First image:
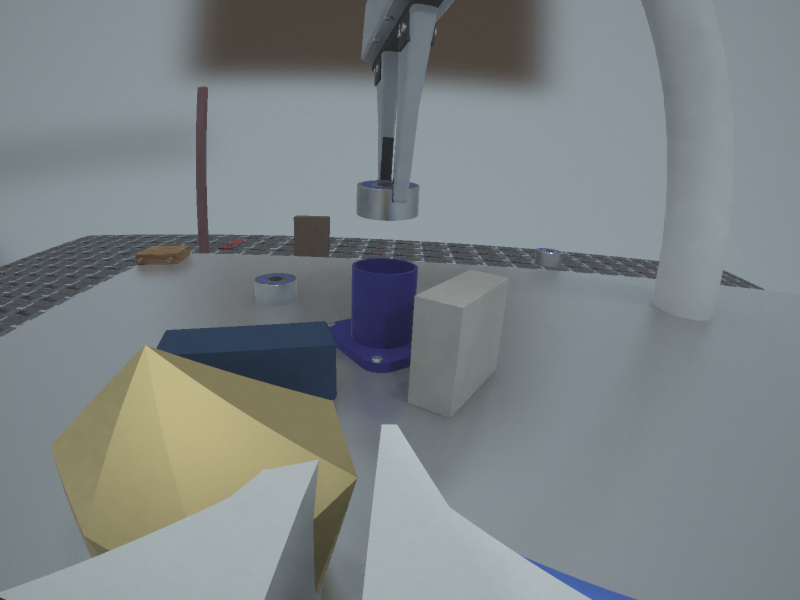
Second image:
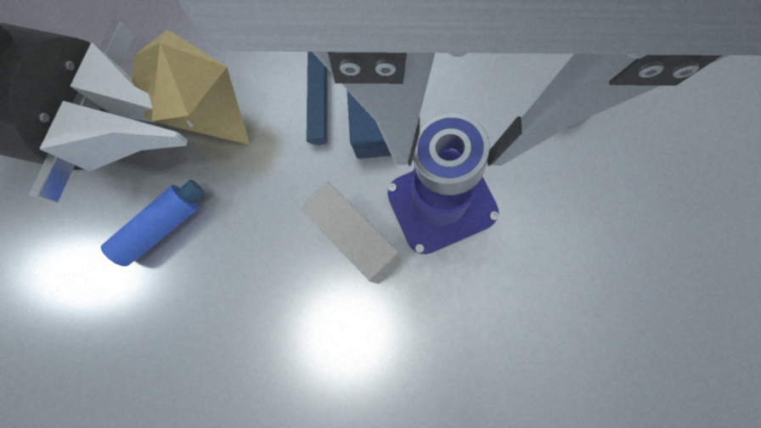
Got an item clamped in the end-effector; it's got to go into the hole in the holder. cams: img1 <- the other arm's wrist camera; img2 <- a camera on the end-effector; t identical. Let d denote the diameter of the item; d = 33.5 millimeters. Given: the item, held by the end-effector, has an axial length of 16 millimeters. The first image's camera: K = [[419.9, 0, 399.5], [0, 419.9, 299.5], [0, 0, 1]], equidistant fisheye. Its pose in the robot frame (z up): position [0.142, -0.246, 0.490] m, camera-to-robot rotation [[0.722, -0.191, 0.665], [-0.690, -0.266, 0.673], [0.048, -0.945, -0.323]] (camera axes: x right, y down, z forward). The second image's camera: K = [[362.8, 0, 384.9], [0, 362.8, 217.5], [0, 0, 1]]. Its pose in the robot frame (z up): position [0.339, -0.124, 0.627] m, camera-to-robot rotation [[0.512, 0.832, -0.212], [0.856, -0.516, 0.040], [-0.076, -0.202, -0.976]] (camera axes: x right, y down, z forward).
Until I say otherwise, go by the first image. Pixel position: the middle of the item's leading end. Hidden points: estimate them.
(387, 213)
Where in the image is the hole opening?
(385, 265)
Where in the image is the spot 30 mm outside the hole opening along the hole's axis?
(387, 212)
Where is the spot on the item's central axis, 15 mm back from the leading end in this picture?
(388, 186)
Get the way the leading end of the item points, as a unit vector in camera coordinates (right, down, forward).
[-0.04, 0.91, 0.42]
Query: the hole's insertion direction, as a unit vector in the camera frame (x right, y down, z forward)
[-0.05, 0.95, 0.32]
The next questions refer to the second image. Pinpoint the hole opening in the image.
(444, 180)
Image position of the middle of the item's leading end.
(449, 161)
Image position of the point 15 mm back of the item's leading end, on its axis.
(450, 148)
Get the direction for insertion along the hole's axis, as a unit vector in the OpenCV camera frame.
[0.08, 0.20, 0.98]
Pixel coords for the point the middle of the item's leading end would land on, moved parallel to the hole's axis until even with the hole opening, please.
(444, 180)
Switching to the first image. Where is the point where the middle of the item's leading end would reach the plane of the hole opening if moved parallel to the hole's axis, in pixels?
(385, 265)
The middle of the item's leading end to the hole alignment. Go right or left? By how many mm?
left, 0.1 mm
